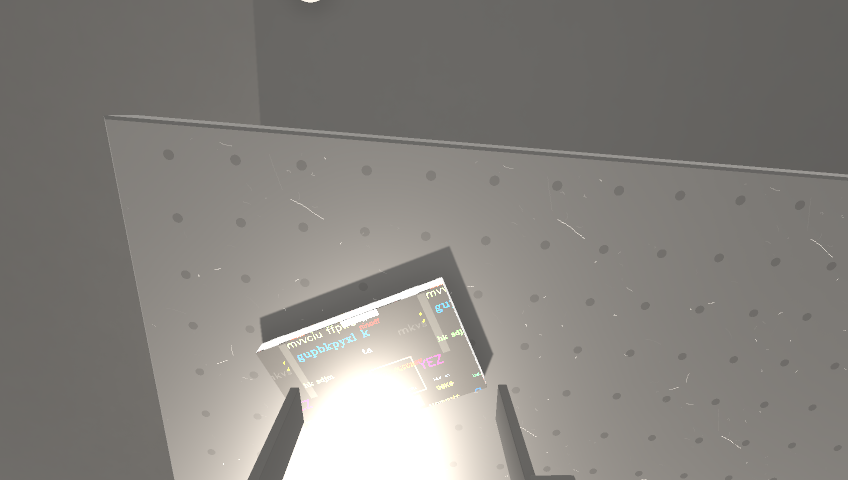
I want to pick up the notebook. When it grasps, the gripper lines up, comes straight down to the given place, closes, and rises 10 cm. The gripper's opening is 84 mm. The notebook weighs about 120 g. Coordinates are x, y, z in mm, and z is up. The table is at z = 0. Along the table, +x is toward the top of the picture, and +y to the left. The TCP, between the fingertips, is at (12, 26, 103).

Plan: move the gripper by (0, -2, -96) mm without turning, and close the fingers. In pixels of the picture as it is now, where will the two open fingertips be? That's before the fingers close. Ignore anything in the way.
(347, 297) and (471, 296)

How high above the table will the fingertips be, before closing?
7 mm

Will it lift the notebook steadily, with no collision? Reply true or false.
false

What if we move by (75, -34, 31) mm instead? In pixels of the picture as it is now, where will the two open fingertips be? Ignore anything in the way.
(358, 274) and (652, 271)

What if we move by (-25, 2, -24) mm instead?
(316, 408) and (479, 406)

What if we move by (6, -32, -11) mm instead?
(377, 376) and (562, 374)

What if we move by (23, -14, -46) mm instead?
(350, 305) and (509, 303)

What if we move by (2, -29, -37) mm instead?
(377, 347) and (537, 345)

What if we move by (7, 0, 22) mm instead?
(281, 434) and (509, 430)
